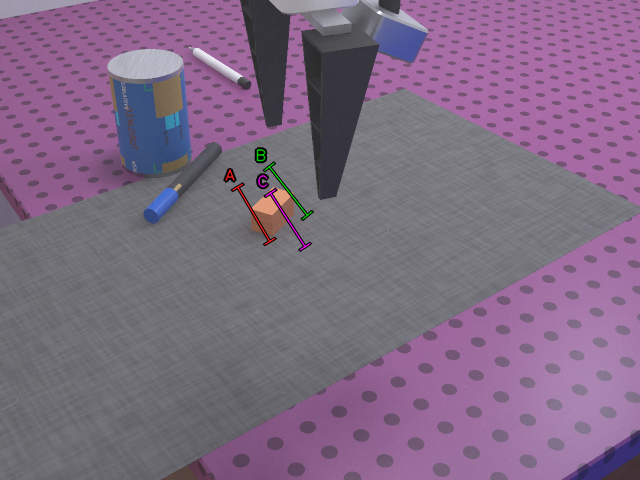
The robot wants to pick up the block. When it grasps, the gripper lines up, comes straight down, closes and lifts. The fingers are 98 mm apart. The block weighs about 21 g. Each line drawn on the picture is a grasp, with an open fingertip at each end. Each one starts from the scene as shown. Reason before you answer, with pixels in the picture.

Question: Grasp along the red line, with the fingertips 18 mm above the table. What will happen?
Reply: Open fingertips: (237, 187) and (269, 241)
Way in: clear.
The fingers overlap it by 5 mm from their tips.
They meet a corner or a slope.
That's too steep for friction to hold.
Answer: It slips out as the fingers close.

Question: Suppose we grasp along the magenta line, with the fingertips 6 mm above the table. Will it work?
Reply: Open fingertips: (270, 193) and (305, 246)
Way in: clear.
The fingers overlap it by 18 mm from their tips.
Width at the pads: 30 mm
Once gripped, the pads press on it about 10° from head-on.
Weight: about 21 g
Center of mass: (272, 211), 13 mm horizontally from the middle of where it's gripped
The pads can hold that.
Answer: Yes
